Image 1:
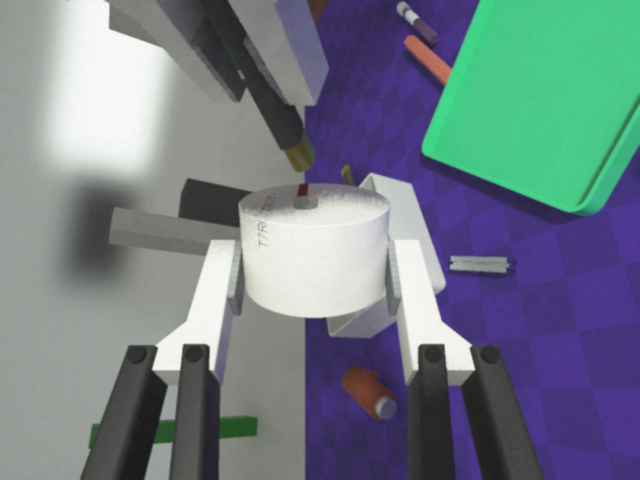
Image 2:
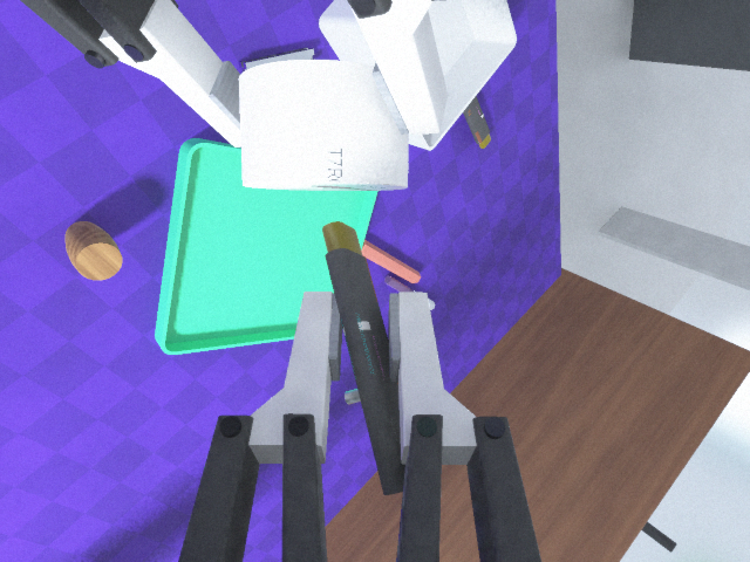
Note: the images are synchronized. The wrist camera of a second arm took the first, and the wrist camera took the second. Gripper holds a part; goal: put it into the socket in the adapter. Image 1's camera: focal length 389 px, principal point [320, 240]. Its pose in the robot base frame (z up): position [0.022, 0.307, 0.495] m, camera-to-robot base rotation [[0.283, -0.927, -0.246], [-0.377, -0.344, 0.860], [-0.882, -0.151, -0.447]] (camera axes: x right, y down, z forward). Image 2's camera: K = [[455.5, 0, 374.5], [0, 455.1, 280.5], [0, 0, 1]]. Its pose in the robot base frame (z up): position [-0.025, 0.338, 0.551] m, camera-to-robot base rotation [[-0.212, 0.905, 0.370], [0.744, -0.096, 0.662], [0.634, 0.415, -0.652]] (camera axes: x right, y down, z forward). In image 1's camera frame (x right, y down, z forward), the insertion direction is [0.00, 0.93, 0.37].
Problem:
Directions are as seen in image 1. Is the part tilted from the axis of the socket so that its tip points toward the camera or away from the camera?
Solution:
Away
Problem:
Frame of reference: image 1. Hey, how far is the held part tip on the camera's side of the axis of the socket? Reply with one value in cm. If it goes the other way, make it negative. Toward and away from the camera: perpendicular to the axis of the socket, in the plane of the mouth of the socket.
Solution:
-0.4
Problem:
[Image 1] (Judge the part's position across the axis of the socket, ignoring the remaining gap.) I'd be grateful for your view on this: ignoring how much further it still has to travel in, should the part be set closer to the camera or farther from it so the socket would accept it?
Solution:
closer
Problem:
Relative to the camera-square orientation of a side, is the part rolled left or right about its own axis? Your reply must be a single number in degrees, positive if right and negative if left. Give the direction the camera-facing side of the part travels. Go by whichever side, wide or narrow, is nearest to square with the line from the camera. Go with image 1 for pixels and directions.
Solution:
-14
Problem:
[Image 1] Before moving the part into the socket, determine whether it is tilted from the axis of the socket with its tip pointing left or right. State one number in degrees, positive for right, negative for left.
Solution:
25
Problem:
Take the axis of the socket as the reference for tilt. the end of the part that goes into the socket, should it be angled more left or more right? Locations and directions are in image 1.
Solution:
left
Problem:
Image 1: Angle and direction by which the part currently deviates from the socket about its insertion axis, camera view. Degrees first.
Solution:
4° clockwise
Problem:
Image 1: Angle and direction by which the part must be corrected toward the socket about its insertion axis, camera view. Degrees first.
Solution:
4° counterclockwise
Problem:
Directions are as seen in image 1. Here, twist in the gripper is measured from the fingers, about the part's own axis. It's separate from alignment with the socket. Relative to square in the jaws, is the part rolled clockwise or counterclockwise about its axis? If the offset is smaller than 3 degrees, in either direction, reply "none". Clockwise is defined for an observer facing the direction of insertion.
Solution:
Counterclockwise
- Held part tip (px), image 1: [305, 160]
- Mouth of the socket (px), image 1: [305, 202]
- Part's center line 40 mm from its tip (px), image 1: [238, 30]
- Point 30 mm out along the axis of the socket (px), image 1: [304, 101]
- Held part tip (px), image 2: [339, 229]
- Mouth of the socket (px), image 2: [331, 187]
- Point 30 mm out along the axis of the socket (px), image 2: [332, 289]
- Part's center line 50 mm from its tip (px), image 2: [382, 395]
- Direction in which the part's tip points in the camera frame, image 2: [-0.25, -0.93, 0.26]
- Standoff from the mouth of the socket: 1.2 cm
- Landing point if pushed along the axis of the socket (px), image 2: [339, 187]
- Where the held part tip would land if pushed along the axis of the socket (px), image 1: [305, 198]
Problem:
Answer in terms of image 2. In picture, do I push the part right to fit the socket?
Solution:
No
